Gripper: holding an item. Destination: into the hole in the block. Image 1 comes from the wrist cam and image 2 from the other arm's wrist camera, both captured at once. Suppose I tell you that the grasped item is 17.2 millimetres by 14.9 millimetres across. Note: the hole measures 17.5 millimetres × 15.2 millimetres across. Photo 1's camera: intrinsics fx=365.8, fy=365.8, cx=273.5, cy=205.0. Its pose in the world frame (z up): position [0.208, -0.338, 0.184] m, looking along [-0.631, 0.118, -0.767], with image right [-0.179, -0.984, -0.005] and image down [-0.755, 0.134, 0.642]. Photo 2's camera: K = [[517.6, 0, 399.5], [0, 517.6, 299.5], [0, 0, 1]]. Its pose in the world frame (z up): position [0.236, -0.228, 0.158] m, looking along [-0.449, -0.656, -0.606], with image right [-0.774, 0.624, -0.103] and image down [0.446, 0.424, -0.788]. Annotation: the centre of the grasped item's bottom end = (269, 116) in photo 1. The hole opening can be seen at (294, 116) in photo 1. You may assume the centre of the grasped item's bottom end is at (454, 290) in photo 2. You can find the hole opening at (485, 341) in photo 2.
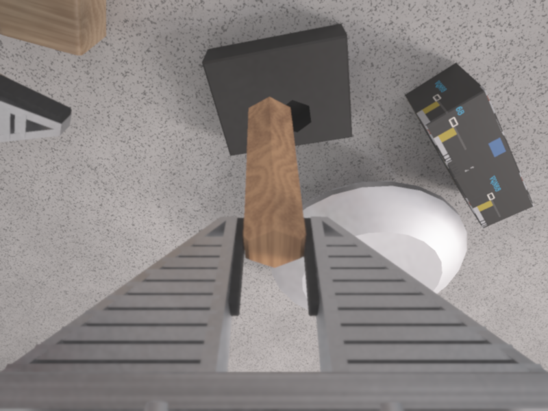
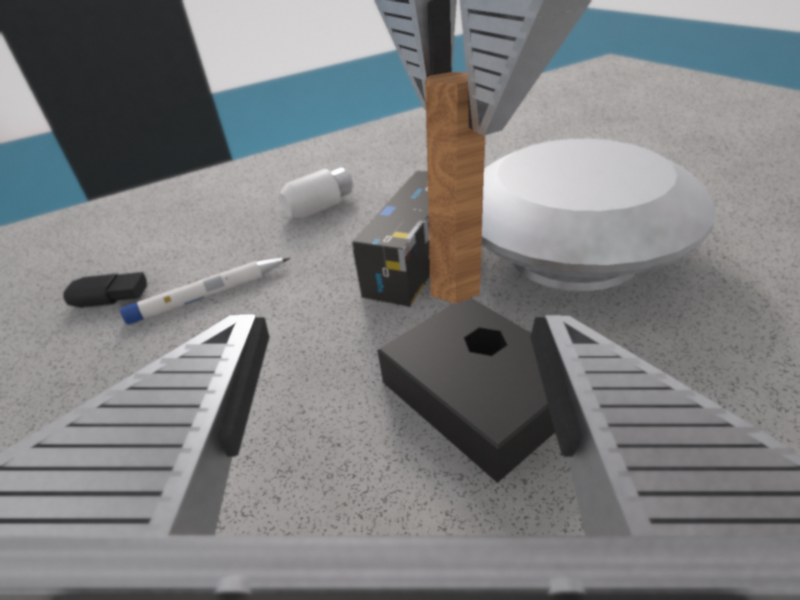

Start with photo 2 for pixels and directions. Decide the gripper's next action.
Swing the item's tail end 2° left and 4° closer to the camera, pivoting on its leading end. Turn it 10° counterclockwise, as seen from its tail end. Shift the item 10 mm right and 21 mm farther from the camera. Then guide it straight in.
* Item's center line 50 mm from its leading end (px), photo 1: (273, 214)
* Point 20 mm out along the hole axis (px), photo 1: (296, 137)
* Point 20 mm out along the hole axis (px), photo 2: (485, 300)
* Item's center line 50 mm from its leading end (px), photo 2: (455, 128)
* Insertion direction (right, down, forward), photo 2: [0.10, 0.79, 0.61]
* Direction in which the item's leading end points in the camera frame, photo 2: [0.06, 0.83, 0.56]
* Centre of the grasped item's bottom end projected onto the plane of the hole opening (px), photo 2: (458, 380)
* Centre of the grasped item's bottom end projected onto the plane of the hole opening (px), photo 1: (270, 75)
